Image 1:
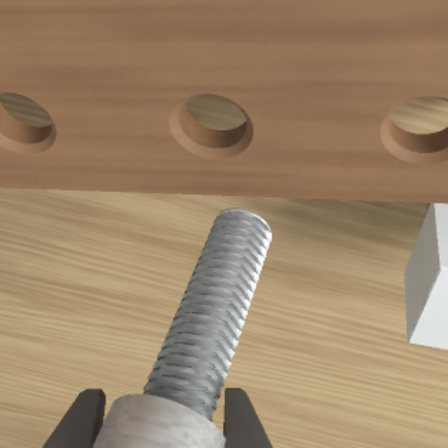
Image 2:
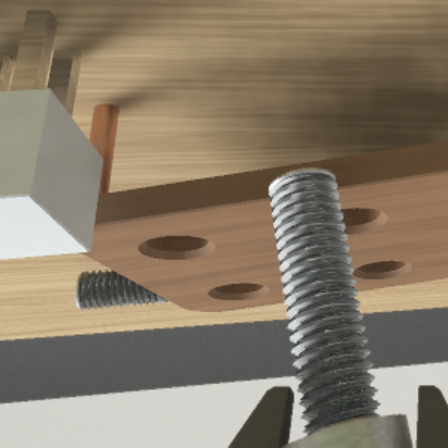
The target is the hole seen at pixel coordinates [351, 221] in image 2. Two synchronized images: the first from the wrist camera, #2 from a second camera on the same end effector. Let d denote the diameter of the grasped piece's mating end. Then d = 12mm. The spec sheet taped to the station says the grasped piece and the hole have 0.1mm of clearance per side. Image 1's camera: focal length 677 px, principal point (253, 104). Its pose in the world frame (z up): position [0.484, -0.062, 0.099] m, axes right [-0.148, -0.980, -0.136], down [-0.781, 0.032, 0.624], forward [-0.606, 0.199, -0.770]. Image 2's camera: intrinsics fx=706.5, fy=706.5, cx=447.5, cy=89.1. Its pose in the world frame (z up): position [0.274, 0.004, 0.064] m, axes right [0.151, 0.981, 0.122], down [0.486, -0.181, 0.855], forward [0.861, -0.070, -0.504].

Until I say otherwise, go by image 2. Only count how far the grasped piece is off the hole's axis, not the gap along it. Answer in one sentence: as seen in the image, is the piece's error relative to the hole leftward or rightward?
Its error is leftward.
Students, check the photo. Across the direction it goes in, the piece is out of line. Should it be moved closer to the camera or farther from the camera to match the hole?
Farther
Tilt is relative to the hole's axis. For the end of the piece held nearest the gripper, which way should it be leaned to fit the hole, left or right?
left
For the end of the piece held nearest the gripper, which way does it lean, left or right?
right
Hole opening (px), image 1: (210, 127)
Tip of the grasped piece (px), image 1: (243, 227)
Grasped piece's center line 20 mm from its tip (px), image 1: (211, 312)
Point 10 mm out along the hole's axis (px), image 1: (199, 167)
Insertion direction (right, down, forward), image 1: [0.14, -0.62, 0.77]
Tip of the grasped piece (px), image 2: (302, 182)
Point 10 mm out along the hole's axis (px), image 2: (354, 269)
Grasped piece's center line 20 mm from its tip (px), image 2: (321, 293)
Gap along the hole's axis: 1 mm
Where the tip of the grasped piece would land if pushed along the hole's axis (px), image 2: (302, 177)
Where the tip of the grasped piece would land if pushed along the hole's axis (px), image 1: (244, 224)
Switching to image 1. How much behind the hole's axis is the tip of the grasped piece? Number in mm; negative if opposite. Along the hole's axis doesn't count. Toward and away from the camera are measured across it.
23
